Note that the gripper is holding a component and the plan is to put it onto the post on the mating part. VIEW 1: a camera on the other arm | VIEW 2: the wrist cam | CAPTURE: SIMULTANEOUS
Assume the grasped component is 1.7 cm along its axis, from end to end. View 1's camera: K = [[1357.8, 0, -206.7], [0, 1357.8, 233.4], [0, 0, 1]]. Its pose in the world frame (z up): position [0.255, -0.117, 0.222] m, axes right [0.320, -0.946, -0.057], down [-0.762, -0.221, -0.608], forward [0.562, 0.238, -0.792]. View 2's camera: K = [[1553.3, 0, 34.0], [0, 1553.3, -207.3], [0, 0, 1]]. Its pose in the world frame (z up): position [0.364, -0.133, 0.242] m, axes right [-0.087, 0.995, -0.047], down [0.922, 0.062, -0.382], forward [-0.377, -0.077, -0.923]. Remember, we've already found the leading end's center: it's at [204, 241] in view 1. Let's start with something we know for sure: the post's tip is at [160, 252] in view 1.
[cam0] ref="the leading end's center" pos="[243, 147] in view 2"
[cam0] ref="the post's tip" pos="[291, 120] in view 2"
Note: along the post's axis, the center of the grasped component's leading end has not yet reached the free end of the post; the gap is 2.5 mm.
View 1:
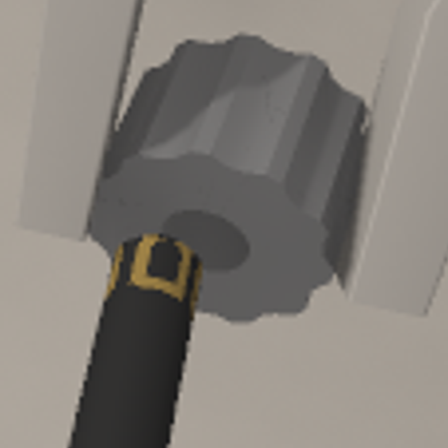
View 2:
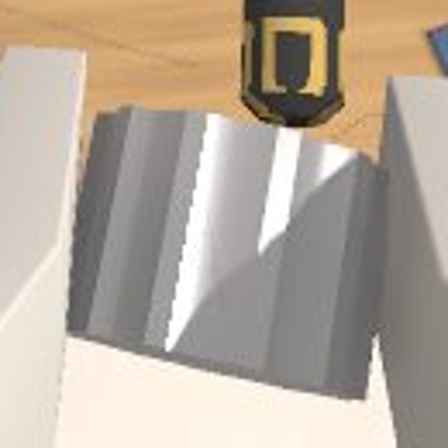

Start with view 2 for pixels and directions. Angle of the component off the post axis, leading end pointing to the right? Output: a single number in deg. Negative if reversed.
8
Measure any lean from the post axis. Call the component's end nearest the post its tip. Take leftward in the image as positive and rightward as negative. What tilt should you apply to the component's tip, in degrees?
8°
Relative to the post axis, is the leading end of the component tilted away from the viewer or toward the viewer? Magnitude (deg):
0°
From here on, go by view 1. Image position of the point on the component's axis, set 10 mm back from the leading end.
[232, 170]
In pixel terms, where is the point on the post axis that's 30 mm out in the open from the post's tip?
[207, 40]
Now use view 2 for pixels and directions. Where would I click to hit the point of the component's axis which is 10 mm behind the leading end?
[221, 274]
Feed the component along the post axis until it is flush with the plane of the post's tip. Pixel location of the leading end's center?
[244, 117]
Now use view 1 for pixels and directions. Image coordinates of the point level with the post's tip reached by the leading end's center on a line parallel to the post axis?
[200, 261]
